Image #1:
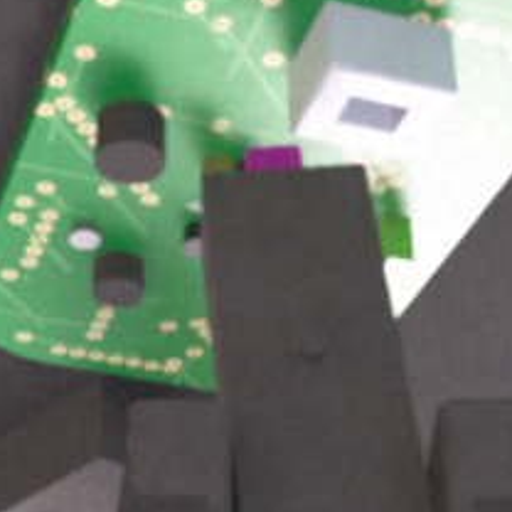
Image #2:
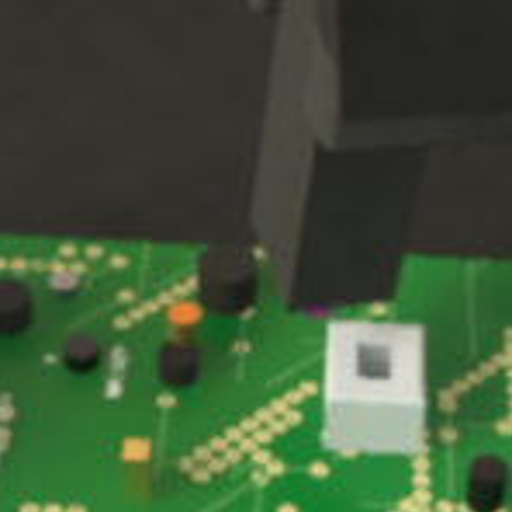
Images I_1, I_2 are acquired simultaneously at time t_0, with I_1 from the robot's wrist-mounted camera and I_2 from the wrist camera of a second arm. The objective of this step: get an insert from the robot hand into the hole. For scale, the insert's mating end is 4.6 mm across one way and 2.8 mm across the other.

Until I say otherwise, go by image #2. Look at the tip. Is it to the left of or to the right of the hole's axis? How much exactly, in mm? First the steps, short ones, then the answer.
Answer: Tip at (313, 303), hole at (376, 359)
Gap along the axis ≈ 1.1 mm
Pushed straight in, it lands at (313, 311)
Its miss has a component of 66.3 px to the left
Scale that way ≈ 10.05 px/mm
Offset = 66.3 / 10.05 = 6.6 mm
Answer: 6.6 mm left

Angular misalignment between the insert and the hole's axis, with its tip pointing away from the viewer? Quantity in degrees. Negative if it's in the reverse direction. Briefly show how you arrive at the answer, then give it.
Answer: Tip at (313, 303)
10 mm back along its center line: (326, 230)
If it were straight, that would be at (317, 225)
The difference has a component of 4.1 px toward the viewer
At about 6.48 px/mm, that's 4.1 / 6.48 = 0.6 mm
Its tail end leans asin(0.6 / 10) = 3° that way, so its tip points away from the viewer
Answer: 3

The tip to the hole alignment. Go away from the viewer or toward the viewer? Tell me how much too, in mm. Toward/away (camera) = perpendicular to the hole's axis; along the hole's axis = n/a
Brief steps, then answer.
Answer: Image #2: tip at (313, 303), hole at (376, 359)
Image #1: tip at (272, 155), hole at (372, 115)
Let g be the gap along the axis, d the offset away from image #2's camera, and s the offset to the right in image #2
s ≈ -6.6 mm
In image #2 it looks 5.0 mm out along the axis: 0.74 g + 0.67 d + 0.02 s = 5.0
In image #1 it looks 2.7 mm out along the axis: 0.78 g - 0.29 d - 0.56 s = 2.7
Solving: g = 1.1 mm, d = 6.4 mm
Answer: 6.4 mm toward

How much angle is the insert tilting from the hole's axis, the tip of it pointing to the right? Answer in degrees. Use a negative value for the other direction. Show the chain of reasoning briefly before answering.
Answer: Tip at (313, 303)
10 mm back along its center line: (326, 230)
If it were straight, that would be at (317, 225)
The difference has a component of 9.5 px to the right
At about 10.34 px/mm, that's 9.5 / 10.34 = 0.9 mm
Its tail end leans asin(0.9 / 10) = 5° that way, so its tip points to the left
Answer: -5

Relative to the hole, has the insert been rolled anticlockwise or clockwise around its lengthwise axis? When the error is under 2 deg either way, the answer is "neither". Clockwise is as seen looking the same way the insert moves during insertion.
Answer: Anticlockwise

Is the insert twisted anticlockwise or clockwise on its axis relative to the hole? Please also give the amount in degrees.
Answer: 18 deg anticlockwise
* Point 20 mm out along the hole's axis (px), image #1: (386, 318)
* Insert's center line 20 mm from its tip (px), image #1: (301, 347)
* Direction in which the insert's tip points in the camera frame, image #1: [-0.08, -0.79, 0.61]
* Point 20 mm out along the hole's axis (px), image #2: (390, 196)
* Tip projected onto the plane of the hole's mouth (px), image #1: (272, 145)

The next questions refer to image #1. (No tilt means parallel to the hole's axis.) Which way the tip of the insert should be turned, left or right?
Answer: It should be turned to the right.

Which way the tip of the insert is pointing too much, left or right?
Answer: It points too much to the left.

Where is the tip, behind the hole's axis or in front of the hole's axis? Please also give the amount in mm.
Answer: 3.3 mm behind

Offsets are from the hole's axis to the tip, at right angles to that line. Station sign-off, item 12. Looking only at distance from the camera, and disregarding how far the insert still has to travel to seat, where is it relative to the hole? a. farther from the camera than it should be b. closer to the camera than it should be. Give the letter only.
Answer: a
